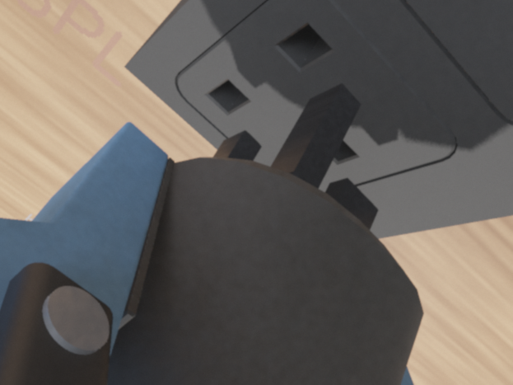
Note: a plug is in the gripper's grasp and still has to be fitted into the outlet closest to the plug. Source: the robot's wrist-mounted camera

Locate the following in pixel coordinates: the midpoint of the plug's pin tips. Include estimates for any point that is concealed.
(325, 163)
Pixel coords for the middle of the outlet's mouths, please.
(300, 114)
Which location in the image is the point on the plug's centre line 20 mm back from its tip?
(272, 267)
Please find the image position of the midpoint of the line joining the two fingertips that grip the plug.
(245, 290)
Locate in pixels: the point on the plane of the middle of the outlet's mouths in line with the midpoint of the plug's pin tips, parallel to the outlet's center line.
(345, 124)
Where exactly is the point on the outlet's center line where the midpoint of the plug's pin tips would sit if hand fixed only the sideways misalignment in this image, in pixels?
(279, 151)
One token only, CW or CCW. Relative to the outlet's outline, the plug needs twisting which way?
CCW
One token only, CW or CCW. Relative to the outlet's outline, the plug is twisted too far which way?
CW
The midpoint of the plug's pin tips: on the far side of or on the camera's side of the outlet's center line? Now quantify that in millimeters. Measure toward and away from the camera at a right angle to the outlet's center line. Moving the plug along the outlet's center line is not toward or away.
3.3 mm to the camera's side
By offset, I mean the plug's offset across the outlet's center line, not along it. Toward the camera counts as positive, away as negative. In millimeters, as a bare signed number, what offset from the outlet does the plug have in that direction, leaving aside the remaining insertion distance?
3.3
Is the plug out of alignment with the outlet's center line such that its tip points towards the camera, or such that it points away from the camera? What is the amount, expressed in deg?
1.2 deg away
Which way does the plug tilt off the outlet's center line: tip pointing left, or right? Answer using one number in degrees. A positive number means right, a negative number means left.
0.0
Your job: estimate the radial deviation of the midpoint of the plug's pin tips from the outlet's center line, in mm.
8.1
